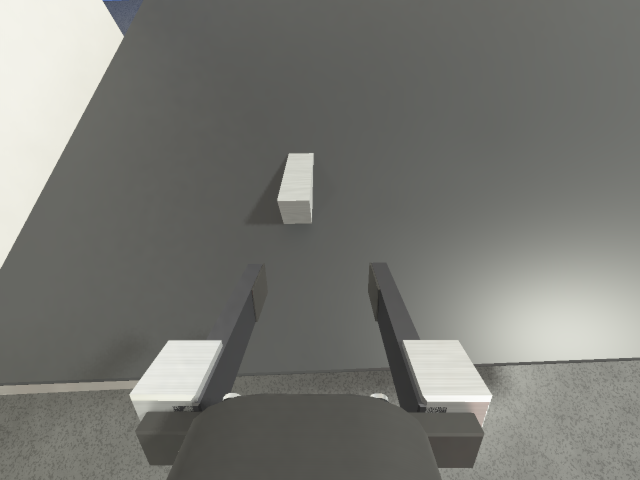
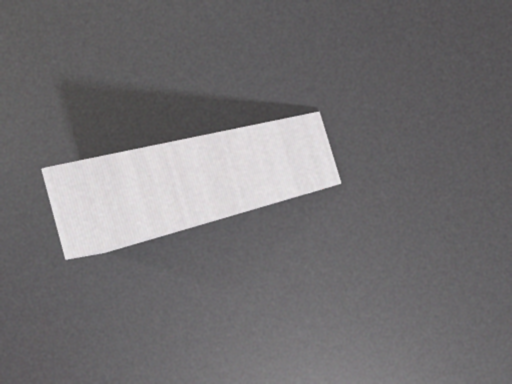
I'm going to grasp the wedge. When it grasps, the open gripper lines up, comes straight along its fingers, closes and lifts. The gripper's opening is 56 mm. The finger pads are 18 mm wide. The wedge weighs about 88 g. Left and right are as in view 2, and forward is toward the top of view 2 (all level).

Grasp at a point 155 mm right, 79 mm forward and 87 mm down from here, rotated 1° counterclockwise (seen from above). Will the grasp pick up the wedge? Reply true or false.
false
